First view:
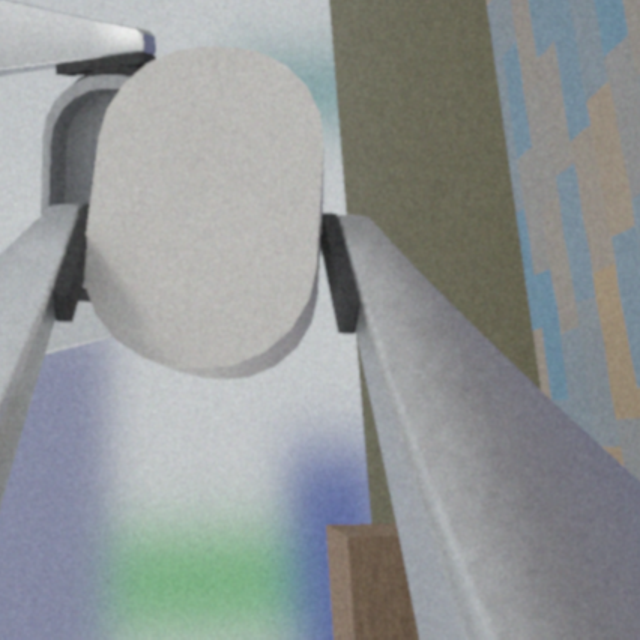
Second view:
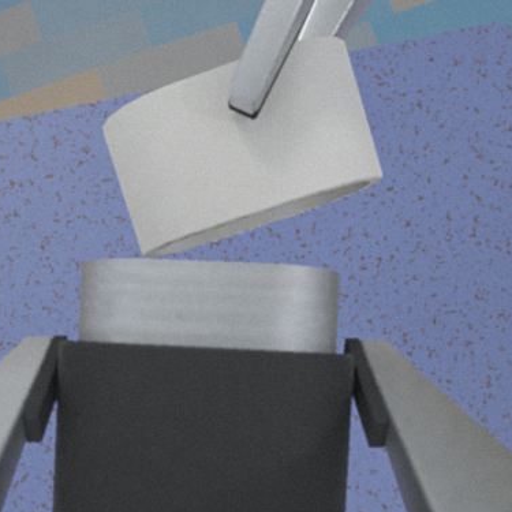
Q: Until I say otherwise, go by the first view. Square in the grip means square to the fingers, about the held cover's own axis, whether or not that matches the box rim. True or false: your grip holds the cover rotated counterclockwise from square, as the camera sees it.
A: False
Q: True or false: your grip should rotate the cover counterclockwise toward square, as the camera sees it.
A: True
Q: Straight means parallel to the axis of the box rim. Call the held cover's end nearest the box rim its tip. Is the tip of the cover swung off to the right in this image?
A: Yes.
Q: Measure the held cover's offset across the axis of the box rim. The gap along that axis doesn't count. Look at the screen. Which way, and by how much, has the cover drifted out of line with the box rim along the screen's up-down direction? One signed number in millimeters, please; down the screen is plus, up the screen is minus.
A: +8 mm
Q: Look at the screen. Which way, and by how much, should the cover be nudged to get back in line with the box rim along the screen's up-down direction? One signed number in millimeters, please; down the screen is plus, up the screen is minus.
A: -8 mm
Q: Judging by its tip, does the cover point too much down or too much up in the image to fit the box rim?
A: down
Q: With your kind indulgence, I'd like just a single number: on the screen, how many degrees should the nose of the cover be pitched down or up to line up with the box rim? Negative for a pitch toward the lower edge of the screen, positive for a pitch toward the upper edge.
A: +20°
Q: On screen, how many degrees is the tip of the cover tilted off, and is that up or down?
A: 20°, down
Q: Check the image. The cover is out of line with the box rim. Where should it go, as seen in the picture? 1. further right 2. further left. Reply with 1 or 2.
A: 2
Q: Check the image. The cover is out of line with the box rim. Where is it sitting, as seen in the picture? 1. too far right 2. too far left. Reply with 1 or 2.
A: 1
